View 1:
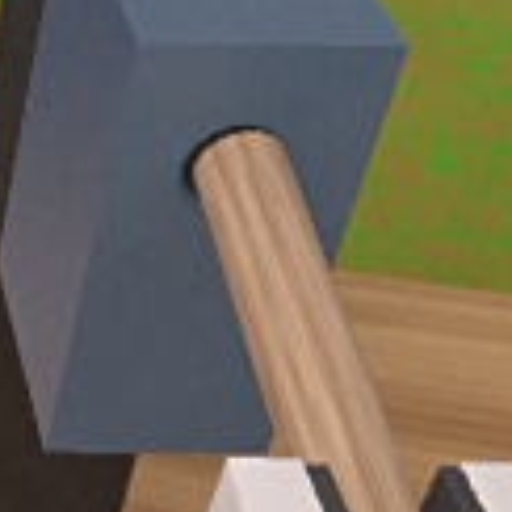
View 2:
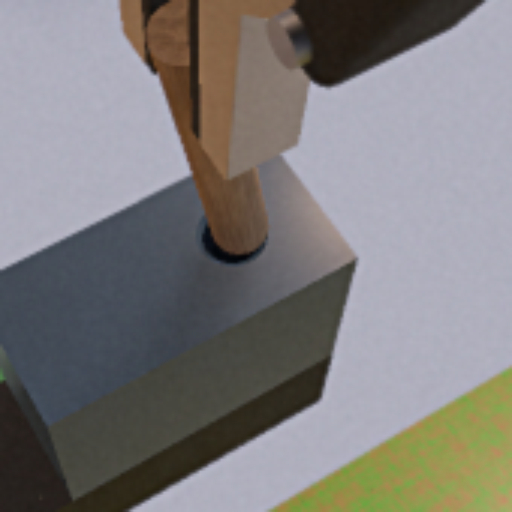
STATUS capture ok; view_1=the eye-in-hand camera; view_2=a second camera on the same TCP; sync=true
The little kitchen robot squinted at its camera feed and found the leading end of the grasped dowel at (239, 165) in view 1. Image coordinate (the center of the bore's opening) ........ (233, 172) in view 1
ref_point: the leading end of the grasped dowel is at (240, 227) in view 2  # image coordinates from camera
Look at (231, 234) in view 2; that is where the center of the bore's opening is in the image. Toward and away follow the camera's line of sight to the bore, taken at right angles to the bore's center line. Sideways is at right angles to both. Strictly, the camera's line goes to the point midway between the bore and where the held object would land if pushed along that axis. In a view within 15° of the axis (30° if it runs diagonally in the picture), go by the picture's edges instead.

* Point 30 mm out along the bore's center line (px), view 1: (319, 352)
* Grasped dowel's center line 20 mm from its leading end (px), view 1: (288, 307)
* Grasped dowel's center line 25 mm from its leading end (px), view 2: (220, 157)
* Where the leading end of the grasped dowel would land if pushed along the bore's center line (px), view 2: (240, 230)
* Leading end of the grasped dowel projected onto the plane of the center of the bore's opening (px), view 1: (237, 160)

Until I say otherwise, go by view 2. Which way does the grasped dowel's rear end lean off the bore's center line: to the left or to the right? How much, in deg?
8 deg left

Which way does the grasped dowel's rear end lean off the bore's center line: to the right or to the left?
Left

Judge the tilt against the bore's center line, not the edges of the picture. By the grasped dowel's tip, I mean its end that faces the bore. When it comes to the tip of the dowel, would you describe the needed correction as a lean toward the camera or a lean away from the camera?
Toward

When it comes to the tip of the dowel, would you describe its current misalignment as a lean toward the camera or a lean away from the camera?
Away

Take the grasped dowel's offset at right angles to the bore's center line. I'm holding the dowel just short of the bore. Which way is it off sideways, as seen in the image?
Right.

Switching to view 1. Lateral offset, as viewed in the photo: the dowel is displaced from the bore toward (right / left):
Right

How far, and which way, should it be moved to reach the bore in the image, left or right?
0.9 mm left
